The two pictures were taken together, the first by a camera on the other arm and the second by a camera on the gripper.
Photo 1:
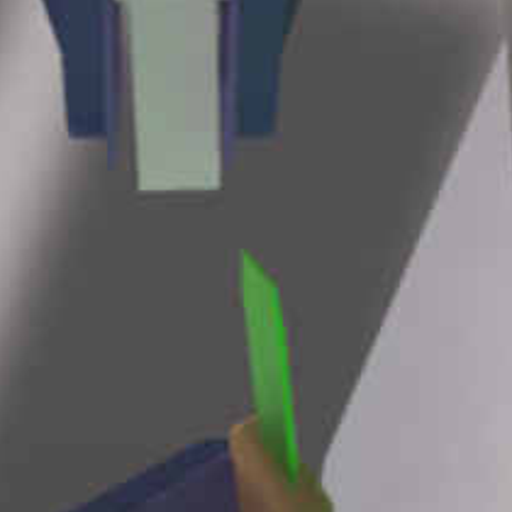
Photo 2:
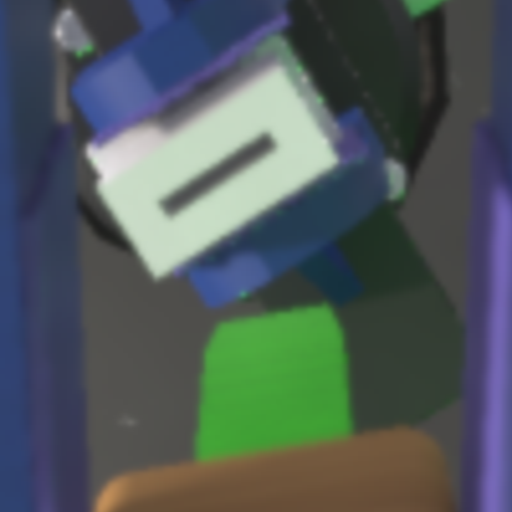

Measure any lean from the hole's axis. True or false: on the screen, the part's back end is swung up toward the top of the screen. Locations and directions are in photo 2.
False
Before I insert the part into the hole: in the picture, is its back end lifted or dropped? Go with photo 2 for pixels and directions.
Dropped
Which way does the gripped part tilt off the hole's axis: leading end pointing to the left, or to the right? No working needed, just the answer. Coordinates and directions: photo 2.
right
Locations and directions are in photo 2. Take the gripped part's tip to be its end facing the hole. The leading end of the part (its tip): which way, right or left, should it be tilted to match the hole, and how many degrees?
Left, 1.8°
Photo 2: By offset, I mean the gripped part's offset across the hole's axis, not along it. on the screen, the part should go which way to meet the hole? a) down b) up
b
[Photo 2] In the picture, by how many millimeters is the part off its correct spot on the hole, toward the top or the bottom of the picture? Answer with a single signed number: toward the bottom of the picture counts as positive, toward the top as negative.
+9.3 mm
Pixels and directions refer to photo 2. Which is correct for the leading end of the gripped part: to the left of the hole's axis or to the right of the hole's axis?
right
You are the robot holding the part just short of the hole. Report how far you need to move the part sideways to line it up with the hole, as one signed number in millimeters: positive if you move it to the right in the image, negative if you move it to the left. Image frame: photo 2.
-4.4 mm
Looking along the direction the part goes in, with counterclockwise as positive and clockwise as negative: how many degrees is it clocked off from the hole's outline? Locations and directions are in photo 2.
-22.0°
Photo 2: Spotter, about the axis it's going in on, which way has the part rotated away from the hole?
Clockwise
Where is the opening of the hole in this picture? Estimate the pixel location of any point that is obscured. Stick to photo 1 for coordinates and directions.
(178, 151)
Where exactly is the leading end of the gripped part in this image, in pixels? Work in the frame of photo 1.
(258, 266)
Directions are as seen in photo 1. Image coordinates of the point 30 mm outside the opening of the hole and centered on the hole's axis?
(185, 341)
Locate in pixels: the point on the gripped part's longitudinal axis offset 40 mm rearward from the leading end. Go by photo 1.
(279, 465)
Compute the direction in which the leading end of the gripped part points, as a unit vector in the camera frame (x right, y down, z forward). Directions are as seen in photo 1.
[-0.12, -0.86, -0.50]
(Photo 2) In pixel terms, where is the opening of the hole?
(217, 175)
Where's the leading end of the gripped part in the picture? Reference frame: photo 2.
(274, 317)
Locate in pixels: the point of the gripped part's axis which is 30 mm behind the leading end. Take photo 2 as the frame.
(274, 449)
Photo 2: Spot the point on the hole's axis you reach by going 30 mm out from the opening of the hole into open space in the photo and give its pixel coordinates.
(221, 222)
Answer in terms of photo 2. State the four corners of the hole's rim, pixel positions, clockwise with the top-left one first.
(156, 201), (267, 129), (279, 148), (168, 220)
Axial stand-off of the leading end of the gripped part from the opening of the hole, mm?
18.8 mm
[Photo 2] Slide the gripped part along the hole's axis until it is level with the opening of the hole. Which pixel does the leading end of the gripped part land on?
(267, 279)
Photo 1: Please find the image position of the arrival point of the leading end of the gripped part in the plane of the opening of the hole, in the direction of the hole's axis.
(258, 144)
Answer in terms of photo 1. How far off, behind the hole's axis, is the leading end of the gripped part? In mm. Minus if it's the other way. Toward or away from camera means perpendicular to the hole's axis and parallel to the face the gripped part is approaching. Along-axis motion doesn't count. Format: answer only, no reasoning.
1.6
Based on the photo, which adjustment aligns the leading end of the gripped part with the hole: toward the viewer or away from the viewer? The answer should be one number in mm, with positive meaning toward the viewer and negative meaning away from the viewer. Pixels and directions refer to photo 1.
1.6
